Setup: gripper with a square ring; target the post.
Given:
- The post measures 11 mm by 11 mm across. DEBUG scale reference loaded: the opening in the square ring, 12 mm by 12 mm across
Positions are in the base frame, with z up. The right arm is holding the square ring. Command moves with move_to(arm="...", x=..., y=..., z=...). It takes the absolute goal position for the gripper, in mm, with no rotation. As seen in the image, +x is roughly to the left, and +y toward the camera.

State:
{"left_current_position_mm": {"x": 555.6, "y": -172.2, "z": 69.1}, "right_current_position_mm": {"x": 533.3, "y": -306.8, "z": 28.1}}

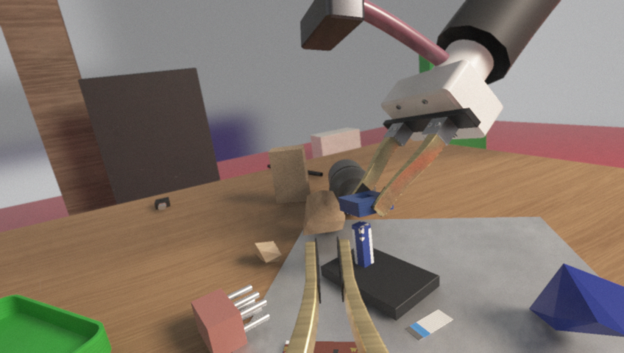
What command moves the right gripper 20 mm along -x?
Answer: move_to(arm="right", x=513.3, y=-306.8, z=28.1)
